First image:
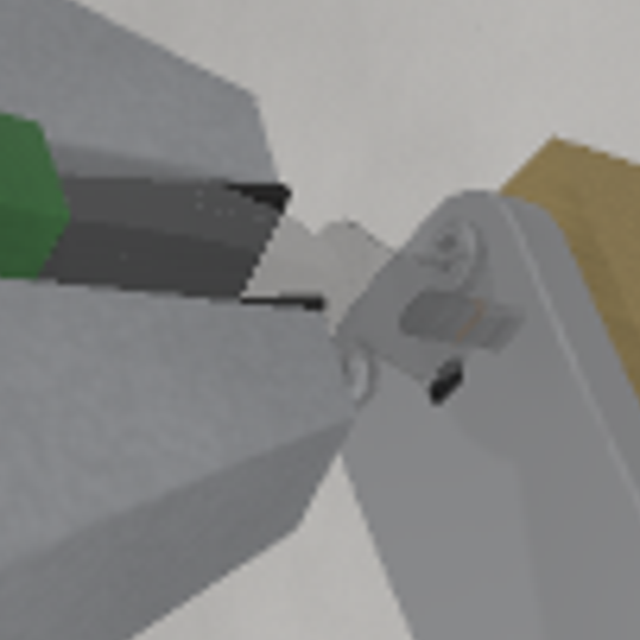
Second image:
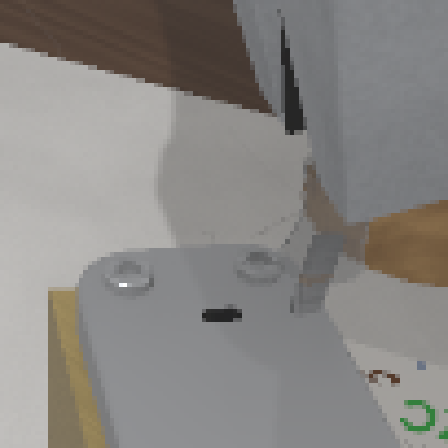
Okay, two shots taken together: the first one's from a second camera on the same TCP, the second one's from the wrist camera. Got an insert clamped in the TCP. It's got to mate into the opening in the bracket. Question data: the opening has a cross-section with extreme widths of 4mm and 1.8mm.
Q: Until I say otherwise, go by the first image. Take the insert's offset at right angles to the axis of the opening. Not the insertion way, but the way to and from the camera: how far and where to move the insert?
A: 7.4 mm farther from the camera
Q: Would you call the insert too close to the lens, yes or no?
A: Yes
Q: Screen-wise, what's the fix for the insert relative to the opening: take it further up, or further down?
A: Take it further down on the screen.
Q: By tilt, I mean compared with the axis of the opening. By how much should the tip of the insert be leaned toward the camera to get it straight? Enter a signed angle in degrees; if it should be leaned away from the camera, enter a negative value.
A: 4°
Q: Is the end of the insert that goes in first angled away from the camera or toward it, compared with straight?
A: away
